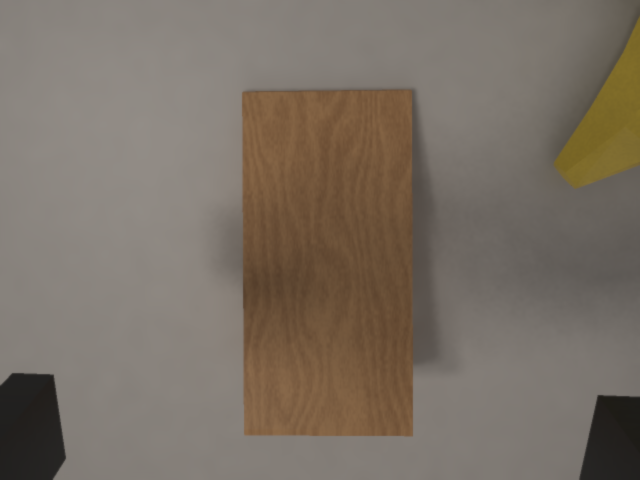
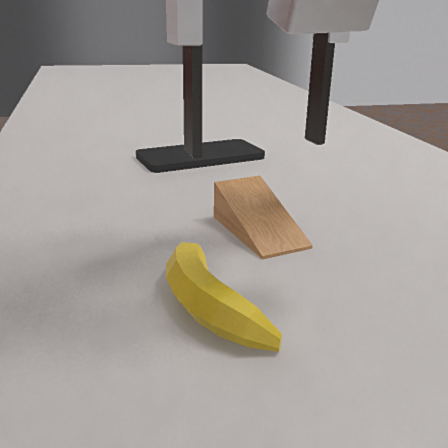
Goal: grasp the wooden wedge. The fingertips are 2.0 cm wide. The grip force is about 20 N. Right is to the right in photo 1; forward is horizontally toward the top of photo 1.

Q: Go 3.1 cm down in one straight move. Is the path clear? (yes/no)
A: yes
